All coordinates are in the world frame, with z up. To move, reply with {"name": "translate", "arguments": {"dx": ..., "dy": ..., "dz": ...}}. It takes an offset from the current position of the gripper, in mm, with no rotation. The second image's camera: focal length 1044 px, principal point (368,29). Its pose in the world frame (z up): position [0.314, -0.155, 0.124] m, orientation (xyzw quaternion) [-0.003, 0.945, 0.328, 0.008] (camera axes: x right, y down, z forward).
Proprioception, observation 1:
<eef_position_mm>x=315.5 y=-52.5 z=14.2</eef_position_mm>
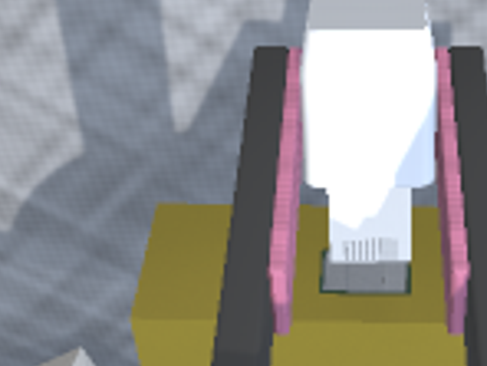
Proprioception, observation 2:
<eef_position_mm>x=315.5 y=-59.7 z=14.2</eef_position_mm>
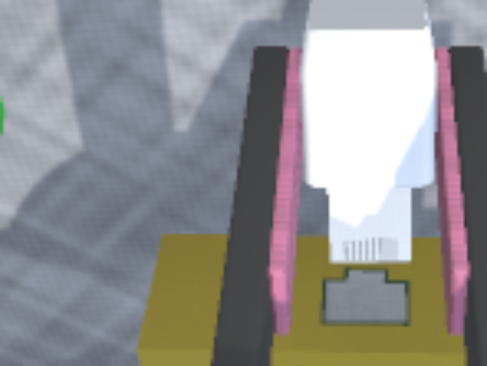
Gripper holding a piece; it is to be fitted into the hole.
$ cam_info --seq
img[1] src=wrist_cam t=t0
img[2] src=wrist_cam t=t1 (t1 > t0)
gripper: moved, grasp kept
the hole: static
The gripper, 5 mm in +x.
{"name": "translate", "arguments": {"dx": 5.0, "dy": 0.0, "dz": 0.0}}
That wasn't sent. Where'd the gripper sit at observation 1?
x=315.5 y=-52.5 z=14.2
